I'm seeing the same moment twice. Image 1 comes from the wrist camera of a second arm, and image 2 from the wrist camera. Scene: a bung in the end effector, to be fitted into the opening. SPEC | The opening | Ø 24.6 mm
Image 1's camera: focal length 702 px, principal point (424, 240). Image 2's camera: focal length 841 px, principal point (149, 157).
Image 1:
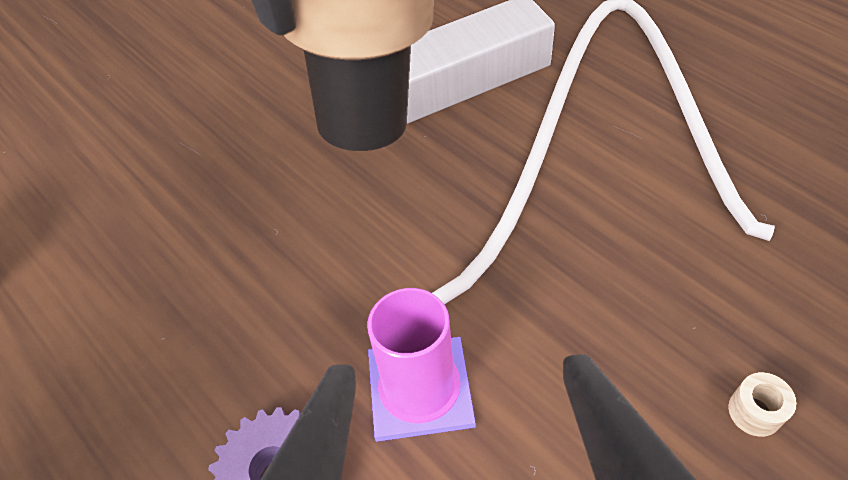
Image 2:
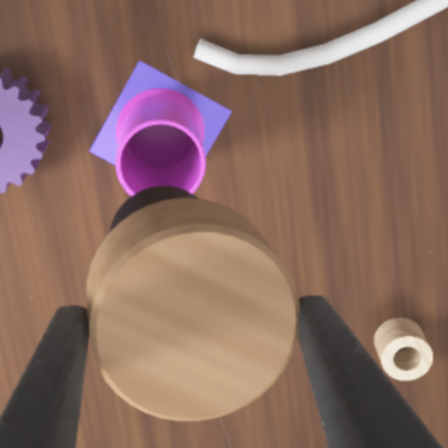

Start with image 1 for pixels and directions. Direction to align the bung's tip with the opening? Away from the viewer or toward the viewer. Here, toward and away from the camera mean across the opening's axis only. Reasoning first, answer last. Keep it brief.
Image 1: leading end at (362, 122), opening at (408, 321)
Image 2: leading end at (162, 236), opening at (160, 163)
Let g be the gap along the axis, d the offset away from image 1's camera, and s the offset to the right in image 1
s ≈ -2.6 mm
In image 1 it looks 49.4 mm out along the axis: 0.55 g + 0.84 d + 0.01 s = 49.4
In image 2 it looks 15.0 mm out along the axis: 0.25 g - 0.87 d + 0.43 s = 15.0
Solving: g = 82.1 mm, d = 5.1 mm
=> toward
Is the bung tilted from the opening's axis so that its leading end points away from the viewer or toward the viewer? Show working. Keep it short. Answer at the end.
If it were straight, the bung would be seen about 50° from end-on
It's seen about 53° from end-on
Its back end leans 53 - 50 = 3° away from the viewer, so its leading end points toward the viewer
=> toward
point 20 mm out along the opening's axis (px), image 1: (401, 285)
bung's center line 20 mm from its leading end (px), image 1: (357, 50)
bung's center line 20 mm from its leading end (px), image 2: (176, 272)
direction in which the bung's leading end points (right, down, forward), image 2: [-0.11, -0.24, 0.97]
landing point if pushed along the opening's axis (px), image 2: (160, 144)
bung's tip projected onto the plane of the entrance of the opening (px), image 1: (397, 308)
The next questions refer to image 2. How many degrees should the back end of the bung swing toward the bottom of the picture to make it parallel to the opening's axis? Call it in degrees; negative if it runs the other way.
0
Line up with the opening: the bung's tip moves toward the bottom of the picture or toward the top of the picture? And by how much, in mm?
6.1 mm down
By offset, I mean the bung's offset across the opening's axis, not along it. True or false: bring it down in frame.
True
